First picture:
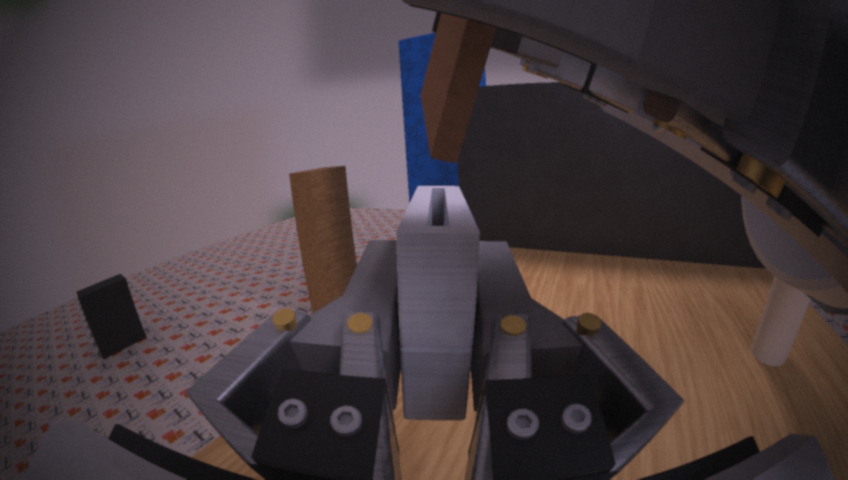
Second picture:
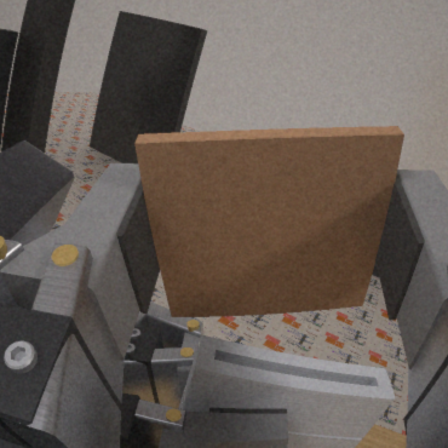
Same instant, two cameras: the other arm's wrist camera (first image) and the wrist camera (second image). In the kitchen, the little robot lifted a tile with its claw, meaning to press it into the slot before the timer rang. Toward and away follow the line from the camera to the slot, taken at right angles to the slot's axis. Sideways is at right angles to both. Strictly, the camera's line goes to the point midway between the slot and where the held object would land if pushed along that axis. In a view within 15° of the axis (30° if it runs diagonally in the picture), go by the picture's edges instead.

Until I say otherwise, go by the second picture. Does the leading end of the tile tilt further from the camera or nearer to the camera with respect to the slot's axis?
Further
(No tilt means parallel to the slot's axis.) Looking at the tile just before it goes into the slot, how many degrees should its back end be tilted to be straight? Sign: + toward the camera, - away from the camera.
-19°
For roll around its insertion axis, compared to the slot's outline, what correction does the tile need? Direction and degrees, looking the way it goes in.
Clockwise 6°
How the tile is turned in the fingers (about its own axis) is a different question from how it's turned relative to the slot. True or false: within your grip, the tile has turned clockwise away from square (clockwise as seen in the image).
False
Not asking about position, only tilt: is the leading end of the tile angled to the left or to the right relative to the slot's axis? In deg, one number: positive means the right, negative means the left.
10
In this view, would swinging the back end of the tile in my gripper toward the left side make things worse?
Yes
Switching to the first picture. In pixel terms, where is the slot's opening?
[438, 201]
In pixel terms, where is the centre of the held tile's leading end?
[432, 117]
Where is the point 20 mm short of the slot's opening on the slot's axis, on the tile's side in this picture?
[438, 121]
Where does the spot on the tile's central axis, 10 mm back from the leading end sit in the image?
[444, 69]
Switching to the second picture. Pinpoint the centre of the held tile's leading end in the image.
[268, 309]
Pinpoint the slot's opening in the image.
[300, 371]
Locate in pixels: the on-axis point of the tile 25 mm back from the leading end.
[270, 242]
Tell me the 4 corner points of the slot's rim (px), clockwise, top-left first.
[215, 349], [375, 377], [378, 386], [214, 359]
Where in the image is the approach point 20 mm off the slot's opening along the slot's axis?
[325, 323]
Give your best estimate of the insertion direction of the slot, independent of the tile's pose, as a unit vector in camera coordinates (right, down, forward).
[-0.28, 0.91, 0.29]
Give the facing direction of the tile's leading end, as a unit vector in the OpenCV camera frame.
[0.01, 0.85, 0.52]
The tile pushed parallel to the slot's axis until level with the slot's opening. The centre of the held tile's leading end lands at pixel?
[247, 358]
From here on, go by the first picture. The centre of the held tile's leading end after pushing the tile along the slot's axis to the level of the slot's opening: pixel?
[431, 214]
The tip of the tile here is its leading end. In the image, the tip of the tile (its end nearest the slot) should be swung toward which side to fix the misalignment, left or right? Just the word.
right
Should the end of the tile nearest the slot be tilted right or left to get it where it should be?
right
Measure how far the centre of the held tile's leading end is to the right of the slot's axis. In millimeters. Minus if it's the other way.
-1.5
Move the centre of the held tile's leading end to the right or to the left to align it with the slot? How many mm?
Right, 1.5 mm
